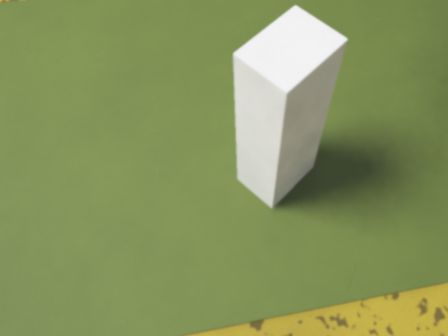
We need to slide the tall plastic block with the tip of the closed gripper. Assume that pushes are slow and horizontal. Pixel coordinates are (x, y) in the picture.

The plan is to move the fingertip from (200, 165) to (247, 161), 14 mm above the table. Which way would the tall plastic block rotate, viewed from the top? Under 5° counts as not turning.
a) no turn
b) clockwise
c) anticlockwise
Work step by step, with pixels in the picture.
In the picture, it goes mostly right.
The center of mass is at (281, 122). Projected to the push's height, it's at (277, 158).
The push's line passes through the center of mass.
Pushing right, through the center of mass, slides it with almost no turn.
Answer: a
